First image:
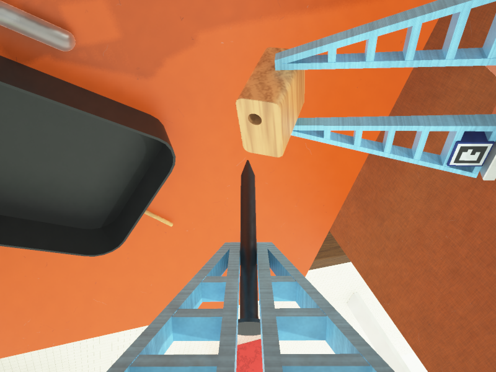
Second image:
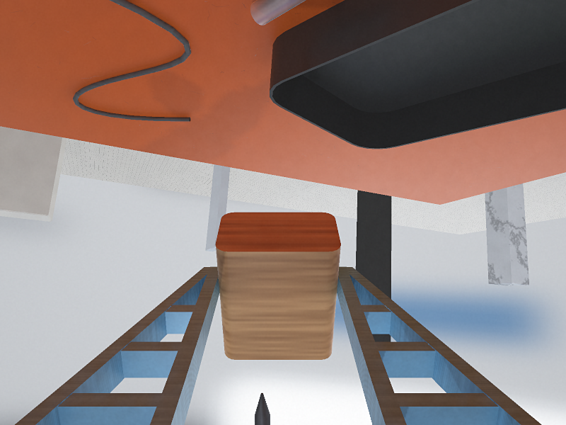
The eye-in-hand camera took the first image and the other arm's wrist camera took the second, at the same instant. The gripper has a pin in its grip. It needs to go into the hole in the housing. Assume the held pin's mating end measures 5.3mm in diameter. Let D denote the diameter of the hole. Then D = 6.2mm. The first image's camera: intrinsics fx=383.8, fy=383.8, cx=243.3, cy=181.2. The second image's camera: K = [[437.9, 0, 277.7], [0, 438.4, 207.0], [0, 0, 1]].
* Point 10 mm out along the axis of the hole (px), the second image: (261, 353)
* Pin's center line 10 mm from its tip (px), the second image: (262, 420)
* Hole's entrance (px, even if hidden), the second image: (260, 330)
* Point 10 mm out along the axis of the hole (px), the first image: (246, 135)
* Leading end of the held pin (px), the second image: (262, 393)
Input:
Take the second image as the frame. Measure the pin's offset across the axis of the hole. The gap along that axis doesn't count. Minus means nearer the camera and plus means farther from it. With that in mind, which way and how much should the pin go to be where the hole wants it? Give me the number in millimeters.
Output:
+5.1 mm
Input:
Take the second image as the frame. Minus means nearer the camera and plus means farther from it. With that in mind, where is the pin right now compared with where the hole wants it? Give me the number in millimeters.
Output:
-5.1 mm
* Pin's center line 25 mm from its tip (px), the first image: (248, 214)
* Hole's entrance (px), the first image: (254, 119)
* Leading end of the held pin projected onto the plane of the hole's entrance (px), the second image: (260, 342)
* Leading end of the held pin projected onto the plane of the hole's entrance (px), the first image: (266, 121)
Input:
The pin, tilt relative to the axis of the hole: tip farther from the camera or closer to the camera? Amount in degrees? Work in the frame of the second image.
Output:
20° farther
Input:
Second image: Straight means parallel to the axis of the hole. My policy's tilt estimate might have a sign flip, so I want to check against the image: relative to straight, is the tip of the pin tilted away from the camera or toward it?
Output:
The tip is tilted away from the camera.
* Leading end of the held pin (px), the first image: (247, 160)
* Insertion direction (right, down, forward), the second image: [0.00, -0.87, -0.49]
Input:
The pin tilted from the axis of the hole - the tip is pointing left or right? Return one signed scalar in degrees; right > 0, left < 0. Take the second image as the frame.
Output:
1
